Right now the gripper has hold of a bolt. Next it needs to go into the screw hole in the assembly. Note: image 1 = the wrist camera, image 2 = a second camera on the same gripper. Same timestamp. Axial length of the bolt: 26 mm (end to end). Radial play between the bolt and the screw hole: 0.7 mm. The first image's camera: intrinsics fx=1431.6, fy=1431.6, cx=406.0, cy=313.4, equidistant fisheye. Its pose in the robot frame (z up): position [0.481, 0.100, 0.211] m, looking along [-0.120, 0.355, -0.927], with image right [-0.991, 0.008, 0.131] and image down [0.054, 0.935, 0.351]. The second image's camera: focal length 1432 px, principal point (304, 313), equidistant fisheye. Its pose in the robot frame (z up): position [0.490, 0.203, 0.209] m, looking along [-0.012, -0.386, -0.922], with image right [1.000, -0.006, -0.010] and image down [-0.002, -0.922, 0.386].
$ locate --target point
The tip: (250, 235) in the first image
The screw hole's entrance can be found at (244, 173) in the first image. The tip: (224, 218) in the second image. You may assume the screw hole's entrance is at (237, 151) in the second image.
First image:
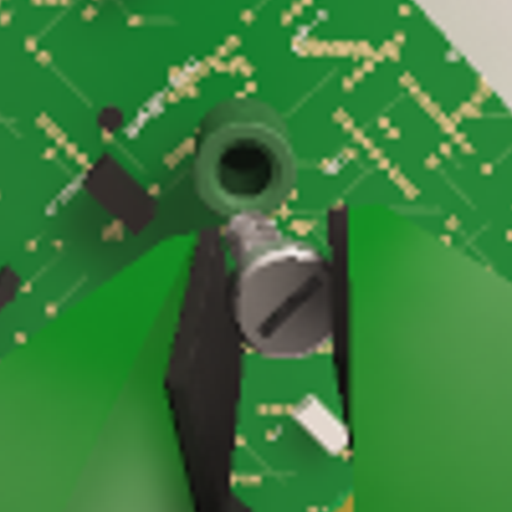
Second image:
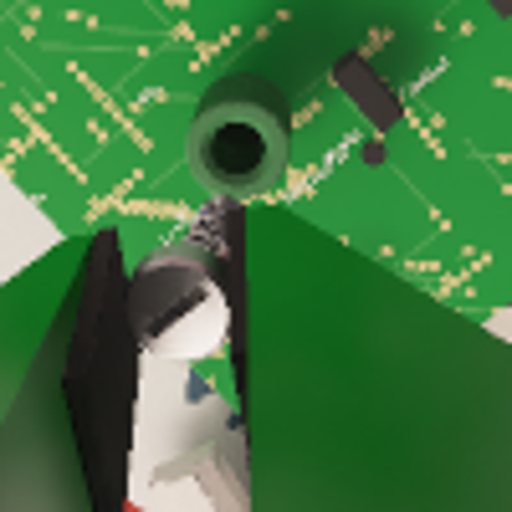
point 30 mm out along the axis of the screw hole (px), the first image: (251, 241)
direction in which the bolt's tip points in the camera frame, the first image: [-0.25, -0.32, 0.92]
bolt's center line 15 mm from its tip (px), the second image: (199, 268)
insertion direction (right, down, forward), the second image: [0.01, -0.39, 0.92]
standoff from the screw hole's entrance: 28 mm
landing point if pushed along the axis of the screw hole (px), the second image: (237, 151)
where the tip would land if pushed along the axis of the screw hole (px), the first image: (244, 173)
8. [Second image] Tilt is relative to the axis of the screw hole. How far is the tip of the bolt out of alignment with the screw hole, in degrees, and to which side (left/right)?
6 degrees, right
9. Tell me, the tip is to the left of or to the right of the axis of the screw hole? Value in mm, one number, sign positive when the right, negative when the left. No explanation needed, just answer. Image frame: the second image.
0
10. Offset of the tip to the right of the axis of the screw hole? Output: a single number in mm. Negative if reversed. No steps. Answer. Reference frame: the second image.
0
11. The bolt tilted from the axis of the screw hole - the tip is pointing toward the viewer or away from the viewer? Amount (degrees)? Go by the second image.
3° toward
